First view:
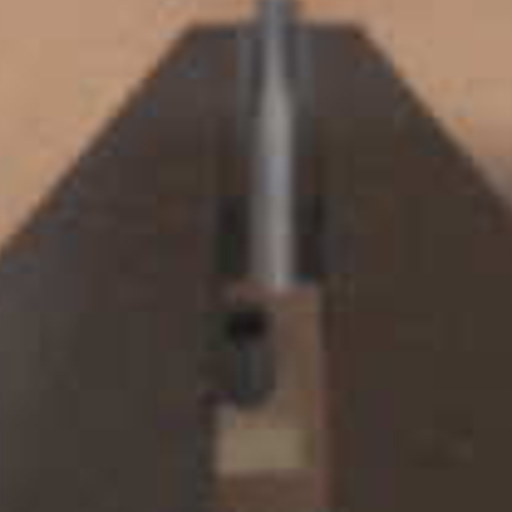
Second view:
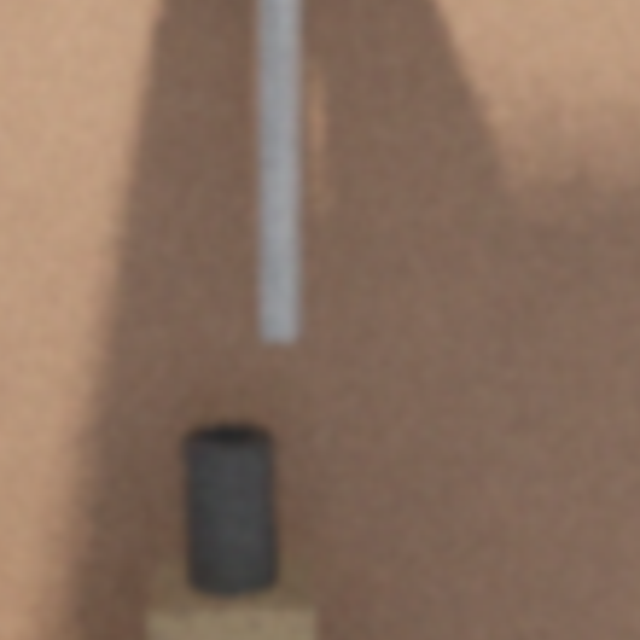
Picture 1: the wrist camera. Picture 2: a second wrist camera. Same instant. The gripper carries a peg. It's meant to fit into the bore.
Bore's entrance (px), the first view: (242, 323)
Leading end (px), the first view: (274, 279)
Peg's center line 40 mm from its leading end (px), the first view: (274, 43)
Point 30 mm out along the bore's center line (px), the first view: (230, 158)
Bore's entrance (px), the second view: (227, 433)
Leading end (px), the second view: (278, 334)
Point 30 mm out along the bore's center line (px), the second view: (214, 75)
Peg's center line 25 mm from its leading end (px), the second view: (277, 32)
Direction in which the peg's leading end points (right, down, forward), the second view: [0.00, 0.98, 0.18]
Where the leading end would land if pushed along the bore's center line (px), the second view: (281, 431)
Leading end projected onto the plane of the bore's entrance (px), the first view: (277, 322)

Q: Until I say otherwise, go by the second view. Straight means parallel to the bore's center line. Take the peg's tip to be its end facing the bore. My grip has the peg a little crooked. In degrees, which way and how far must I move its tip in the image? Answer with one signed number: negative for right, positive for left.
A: -2°

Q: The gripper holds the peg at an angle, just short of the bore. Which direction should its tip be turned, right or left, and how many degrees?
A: Right, 2 degrees

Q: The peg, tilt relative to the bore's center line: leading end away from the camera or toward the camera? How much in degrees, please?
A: Away, 1°
